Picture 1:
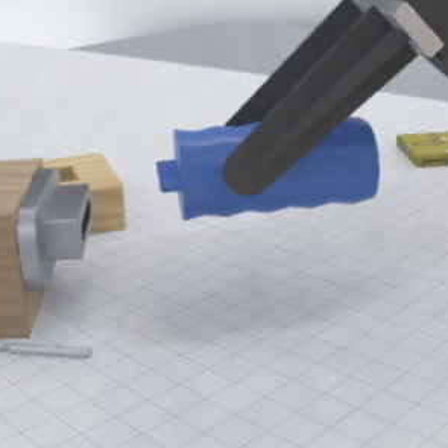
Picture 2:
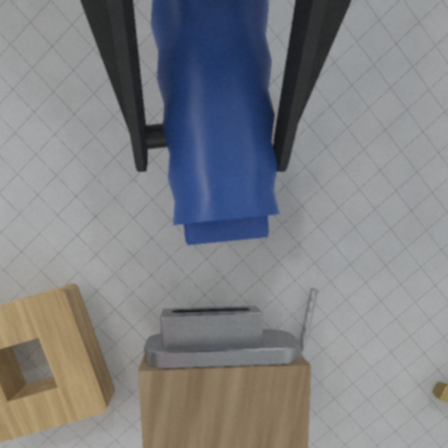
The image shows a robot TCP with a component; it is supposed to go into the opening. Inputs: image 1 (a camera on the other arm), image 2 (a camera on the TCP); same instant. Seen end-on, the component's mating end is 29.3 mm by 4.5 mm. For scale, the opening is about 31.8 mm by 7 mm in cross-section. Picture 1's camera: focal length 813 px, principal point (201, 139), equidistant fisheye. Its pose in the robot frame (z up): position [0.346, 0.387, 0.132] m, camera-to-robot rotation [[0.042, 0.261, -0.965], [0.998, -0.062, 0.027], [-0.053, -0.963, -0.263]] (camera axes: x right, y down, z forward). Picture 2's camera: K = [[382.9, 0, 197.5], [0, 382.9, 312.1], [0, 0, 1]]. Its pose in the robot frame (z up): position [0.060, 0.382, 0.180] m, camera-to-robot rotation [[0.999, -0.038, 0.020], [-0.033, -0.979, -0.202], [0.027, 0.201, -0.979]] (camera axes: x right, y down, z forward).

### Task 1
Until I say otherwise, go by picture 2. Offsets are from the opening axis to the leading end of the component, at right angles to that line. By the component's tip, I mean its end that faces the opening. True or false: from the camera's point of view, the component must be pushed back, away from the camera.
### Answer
True

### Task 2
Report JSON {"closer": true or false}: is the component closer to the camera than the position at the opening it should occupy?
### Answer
{"closer": true}

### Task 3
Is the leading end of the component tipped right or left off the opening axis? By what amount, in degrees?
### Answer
right, 4 degrees

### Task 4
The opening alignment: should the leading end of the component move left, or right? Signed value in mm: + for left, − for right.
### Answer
6.6

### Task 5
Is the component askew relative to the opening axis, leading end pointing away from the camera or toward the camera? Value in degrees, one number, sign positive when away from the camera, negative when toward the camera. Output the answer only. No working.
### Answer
1
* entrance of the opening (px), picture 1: (86, 219)
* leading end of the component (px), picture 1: (158, 176)
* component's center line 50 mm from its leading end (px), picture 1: (297, 163)
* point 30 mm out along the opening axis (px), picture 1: (167, 214)
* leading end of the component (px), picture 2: (227, 241)
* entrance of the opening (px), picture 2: (210, 310)
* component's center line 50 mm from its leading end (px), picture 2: (214, 83)
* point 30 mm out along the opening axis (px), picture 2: (209, 234)
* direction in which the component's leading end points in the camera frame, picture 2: [0.10, 0.97, 0.21]
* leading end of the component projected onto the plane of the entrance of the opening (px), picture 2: (228, 318)
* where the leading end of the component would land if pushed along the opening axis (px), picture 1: (80, 181)

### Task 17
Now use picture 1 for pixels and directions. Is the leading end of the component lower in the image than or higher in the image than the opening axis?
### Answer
higher

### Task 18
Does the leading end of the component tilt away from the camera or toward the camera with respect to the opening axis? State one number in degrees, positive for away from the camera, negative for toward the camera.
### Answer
-4
